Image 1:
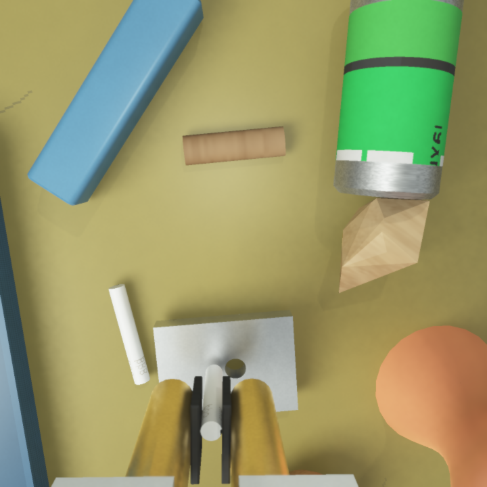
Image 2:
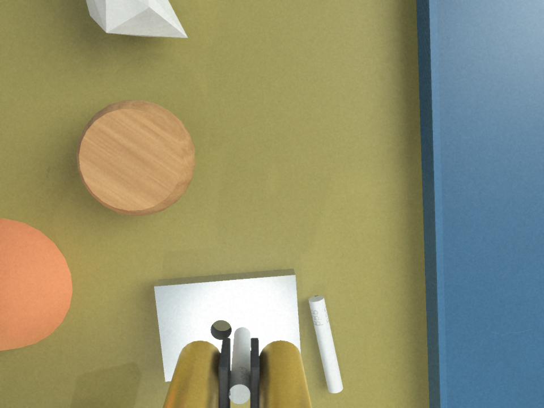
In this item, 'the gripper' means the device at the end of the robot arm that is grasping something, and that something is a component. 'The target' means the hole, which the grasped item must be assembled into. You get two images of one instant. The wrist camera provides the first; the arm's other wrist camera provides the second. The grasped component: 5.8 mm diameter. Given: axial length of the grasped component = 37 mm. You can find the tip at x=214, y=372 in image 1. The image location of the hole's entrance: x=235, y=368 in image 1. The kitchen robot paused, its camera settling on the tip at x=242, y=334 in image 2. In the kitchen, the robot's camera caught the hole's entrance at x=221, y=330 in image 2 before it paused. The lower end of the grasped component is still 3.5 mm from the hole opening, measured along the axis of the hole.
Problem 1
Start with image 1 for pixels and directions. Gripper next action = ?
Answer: Move the component 7.6 mm right. Then guide it straight in.
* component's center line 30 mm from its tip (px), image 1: x=211, y=417
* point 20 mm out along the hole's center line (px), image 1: x=236, y=395
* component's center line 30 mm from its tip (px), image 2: x=240, y=380
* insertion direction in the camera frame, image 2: [-0.04, -0.16, 0.99]
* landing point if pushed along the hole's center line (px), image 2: x=242, y=330
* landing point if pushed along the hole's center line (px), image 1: x=214, y=368
